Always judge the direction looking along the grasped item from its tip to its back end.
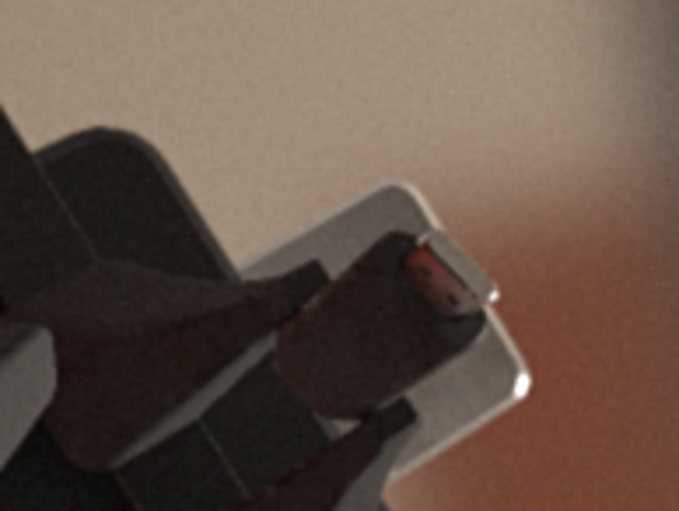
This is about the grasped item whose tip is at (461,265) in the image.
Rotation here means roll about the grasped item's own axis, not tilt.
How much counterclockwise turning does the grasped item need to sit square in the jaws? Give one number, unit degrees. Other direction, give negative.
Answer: -12
